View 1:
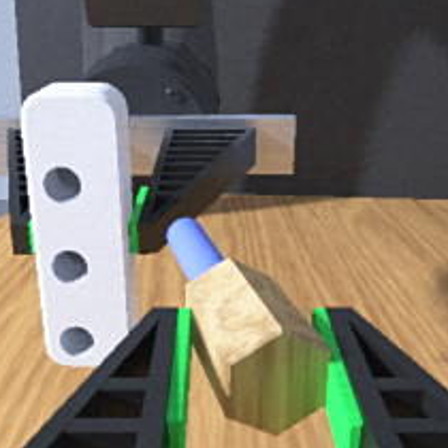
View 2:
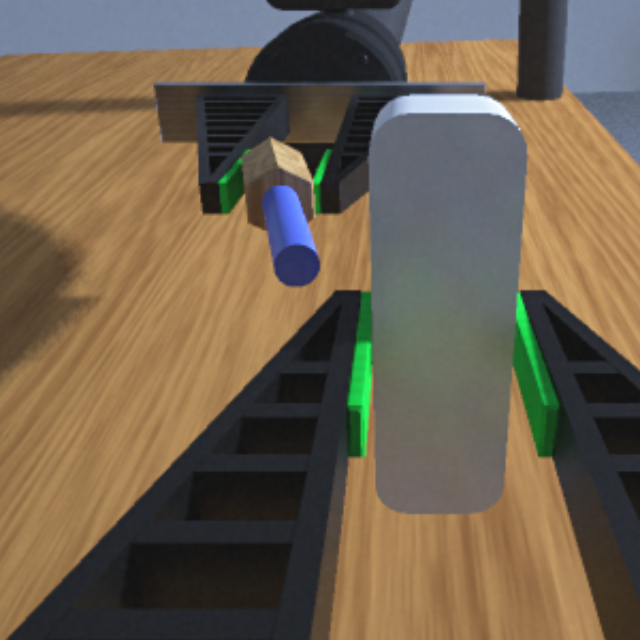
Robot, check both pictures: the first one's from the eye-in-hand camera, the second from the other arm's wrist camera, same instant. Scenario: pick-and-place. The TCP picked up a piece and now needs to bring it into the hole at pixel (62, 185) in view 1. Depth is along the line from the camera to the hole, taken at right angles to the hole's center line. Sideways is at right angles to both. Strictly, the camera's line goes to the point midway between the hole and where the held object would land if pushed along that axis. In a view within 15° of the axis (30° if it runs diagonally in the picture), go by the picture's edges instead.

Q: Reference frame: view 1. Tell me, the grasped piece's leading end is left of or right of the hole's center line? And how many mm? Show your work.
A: Tip at x=185, y=235, hole at x=62, y=185
Gap along the axis ≈ 5.8 mm
Pushed straight in, it lands at x=186, y=228
Its miss has a component of 131.3 px right
Scale that way ≈ 4.08 px/mm
Offset = 131.3 / 4.08 = 32.2 mm
Answer: right, 32.2 mm
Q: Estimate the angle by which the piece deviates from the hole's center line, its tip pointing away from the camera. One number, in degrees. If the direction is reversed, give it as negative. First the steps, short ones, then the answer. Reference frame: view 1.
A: Tip at x=185, y=235
50 mm back along its center line: x=240, y=322
If it were straight, that would be at x=174, y=326
The difference has a component of 25.0 px towards the camera
At about 5.09 px/mm, that's 25.0 / 5.09 = 4.9 mm
Its back end leans asin(4.9 / 50) = 6° that way, so its tip points away from the camera
Answer: 6
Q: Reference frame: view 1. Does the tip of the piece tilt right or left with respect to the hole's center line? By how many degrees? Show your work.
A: Tip at x=185, y=235
50 mm back along its center line: x=240, y=322
If it were straight, that would be at x=174, y=326
The difference has a component of 58.8 px right
At about 5.5 px/mm, that's 58.8 / 5.5 = 10.7 mm
Its back end leans asin(10.7 / 50) = 12° that way, so its tip points left
Answer: left, 12°
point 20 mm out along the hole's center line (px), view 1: x=43, y=208
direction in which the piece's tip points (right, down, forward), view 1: [-0.23, -0.39, 0.89]
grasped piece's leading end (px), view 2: x=297, y=266
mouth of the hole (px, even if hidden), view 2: x=458, y=221
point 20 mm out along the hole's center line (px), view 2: x=451, y=189
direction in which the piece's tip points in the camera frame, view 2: [0.24, 0.39, -0.89]
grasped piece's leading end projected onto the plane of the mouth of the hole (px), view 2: x=292, y=278
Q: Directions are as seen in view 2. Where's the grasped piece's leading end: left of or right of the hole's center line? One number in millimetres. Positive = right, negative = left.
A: -28.7
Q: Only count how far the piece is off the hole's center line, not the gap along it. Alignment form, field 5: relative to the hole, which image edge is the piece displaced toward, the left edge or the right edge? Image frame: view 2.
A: Left edge
